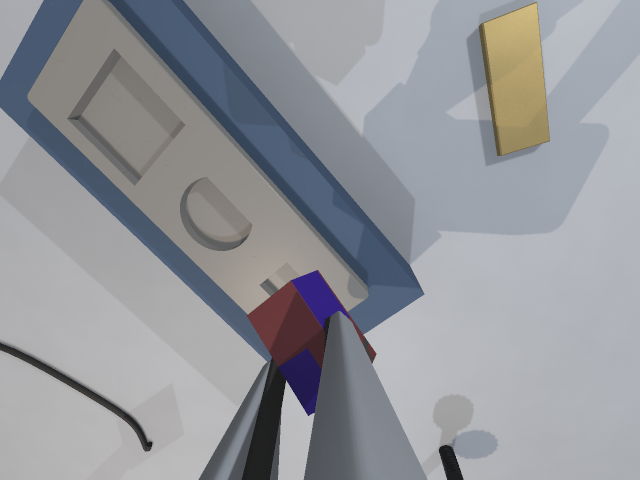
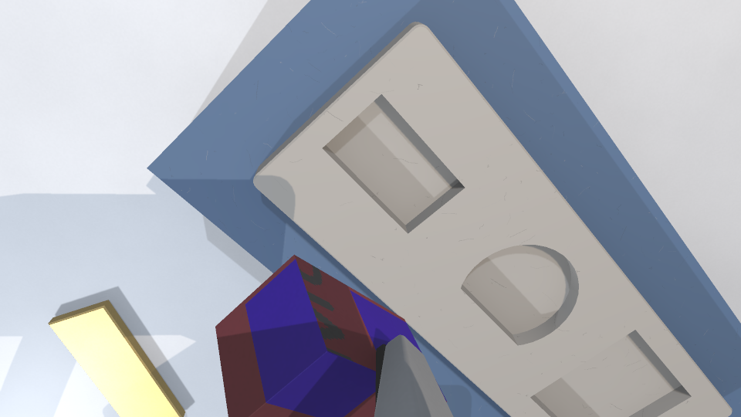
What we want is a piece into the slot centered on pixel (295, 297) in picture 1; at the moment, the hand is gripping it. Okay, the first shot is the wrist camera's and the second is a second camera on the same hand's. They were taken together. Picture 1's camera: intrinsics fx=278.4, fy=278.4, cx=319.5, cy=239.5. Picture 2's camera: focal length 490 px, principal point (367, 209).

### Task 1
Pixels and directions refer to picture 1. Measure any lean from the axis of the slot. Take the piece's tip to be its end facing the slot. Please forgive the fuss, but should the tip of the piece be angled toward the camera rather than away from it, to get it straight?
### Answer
Yes
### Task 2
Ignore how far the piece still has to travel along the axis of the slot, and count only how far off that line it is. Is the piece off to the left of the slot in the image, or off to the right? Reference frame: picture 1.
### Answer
It's off to the right.
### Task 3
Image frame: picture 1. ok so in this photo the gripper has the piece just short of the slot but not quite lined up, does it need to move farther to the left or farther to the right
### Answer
farther to the left
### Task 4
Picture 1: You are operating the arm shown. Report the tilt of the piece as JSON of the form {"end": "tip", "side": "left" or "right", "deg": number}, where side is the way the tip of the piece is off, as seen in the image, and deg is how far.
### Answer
{"end": "tip", "side": "right", "deg": 20}
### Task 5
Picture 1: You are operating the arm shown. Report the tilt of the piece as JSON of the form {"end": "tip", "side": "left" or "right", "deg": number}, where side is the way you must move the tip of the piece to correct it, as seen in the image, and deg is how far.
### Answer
{"end": "tip", "side": "left", "deg": 20}
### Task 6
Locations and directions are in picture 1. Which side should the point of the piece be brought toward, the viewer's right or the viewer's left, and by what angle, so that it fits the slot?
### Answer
The viewer's left, 20°
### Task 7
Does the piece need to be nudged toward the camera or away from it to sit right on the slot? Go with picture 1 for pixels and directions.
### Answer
Away from it
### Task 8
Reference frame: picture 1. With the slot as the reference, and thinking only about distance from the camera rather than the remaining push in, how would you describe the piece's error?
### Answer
Closer to the camera than the target
